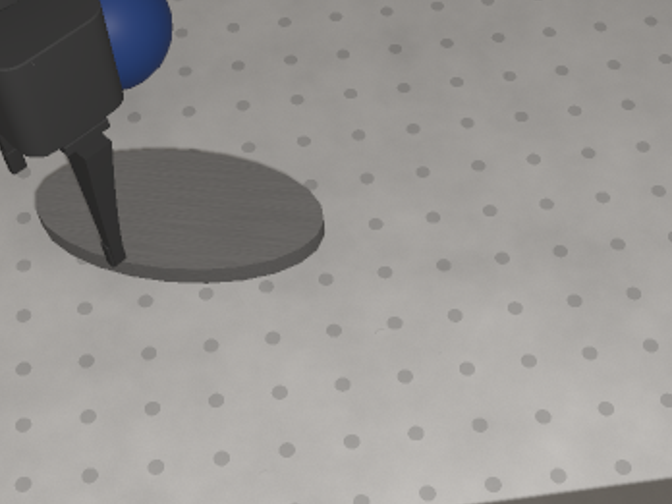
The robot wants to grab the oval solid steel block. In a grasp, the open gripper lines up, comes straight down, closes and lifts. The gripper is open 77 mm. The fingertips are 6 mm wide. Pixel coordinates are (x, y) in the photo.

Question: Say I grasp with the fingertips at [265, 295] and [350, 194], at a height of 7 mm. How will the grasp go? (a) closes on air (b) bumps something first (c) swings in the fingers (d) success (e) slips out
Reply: e
